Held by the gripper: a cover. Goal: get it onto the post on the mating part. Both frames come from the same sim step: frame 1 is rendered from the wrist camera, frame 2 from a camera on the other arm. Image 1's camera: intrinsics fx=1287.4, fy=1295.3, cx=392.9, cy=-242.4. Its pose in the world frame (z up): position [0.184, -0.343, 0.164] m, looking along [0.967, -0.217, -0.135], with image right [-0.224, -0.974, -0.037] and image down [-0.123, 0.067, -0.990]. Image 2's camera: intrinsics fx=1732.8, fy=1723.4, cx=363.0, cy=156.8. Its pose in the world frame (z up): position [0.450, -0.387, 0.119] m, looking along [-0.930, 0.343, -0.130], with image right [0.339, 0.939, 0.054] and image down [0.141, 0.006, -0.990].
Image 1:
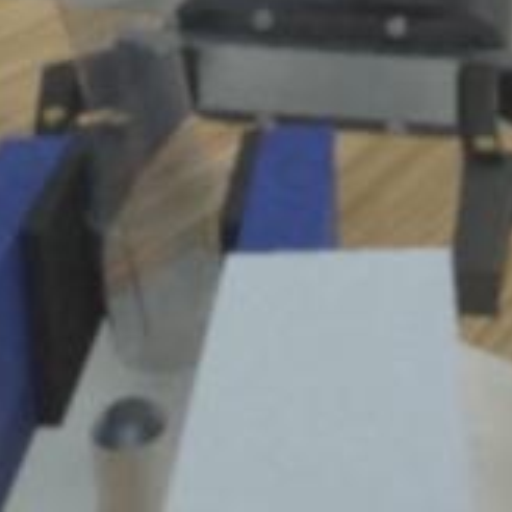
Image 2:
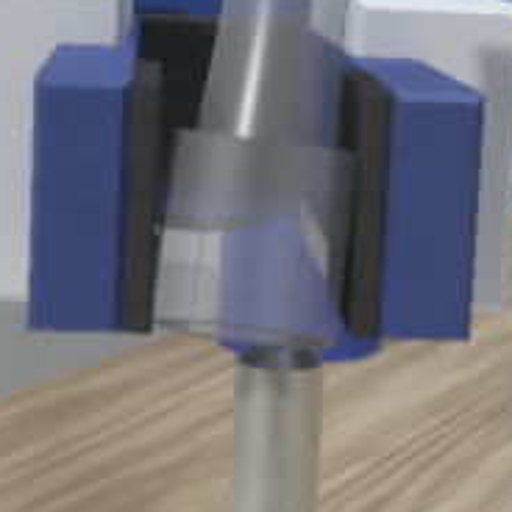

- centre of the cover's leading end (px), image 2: (239, 332)
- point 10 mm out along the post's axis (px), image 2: (286, 232)
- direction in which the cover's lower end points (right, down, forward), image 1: [0.14, 0.96, 0.25]
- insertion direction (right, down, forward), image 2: [-0.05, 0.99, 0.13]
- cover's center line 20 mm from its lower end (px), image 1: (150, 160)
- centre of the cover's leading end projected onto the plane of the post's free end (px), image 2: (238, 371)
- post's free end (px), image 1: (128, 411)
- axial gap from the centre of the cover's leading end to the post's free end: 3 mm
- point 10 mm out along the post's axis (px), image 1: (122, 318)
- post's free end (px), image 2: (281, 343)
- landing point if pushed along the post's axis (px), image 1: (186, 351)
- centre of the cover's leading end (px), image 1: (184, 323)

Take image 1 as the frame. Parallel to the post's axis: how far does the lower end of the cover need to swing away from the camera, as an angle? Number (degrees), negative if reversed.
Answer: -5.6

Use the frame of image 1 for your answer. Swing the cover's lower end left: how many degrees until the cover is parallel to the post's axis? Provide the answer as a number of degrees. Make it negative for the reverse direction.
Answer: 7.1

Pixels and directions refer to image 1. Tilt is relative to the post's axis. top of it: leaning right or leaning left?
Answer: left

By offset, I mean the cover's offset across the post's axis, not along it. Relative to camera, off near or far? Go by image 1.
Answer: Far

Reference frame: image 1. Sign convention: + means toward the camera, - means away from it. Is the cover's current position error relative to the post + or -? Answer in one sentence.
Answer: The error is -.
